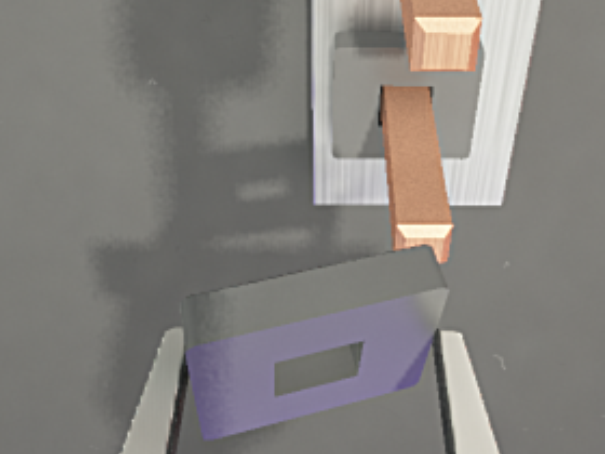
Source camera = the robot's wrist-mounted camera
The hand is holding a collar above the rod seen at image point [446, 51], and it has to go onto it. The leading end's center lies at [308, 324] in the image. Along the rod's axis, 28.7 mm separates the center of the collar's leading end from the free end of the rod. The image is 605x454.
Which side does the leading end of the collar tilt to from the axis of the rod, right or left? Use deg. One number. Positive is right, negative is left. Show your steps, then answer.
Leading end at [308, 324]
10 mm back along its center line: [322, 389]
If it were straight, that would be at [306, 385]
The difference has a component of 15.0 px right
At about 6.6 px/mm, that's 15.0 / 6.6 = 2.3 mm
Its rear end leans asin(2.3 / 10) = 13° that way, so its leading end points left
So: -13

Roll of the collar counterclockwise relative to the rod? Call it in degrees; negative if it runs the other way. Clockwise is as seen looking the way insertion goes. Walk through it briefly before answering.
Across its leading end, its midline runs from [189, 352] to [418, 298]
Matched to the rod, that would run from [190, 353] to [418, 297]
So it's rolled about 1° clockwise
So: -1

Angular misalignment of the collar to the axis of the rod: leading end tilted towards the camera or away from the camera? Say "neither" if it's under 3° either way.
Towards

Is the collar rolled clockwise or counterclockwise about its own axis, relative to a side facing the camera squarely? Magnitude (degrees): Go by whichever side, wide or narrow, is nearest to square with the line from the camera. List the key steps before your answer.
Across its leading end, its midline runs from [189, 352] to [418, 298]
Square to the camera, that would run from [191, 358] to [419, 292]
So it's rolled about 7° clockwise
So: 7° clockwise

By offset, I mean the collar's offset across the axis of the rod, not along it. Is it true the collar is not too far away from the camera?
No

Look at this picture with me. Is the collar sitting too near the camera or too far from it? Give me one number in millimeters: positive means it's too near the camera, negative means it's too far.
-31.2 mm
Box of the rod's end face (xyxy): [422, 32, 472, 69]
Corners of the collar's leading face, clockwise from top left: [178, 296], [434, 240], [405, 345], [198, 397]
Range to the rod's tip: 12.8 cm
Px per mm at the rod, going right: 5.9
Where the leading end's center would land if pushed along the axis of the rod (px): [312, 188]
